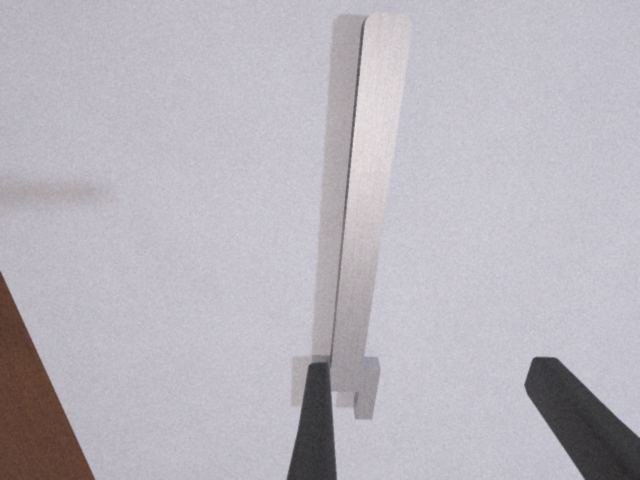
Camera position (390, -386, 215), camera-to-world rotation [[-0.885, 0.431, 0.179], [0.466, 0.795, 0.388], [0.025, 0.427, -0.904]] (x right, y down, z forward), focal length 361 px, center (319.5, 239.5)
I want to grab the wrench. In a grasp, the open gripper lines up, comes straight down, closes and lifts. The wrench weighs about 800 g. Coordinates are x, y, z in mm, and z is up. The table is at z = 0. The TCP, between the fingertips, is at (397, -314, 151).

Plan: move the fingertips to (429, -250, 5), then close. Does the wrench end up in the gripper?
Yes
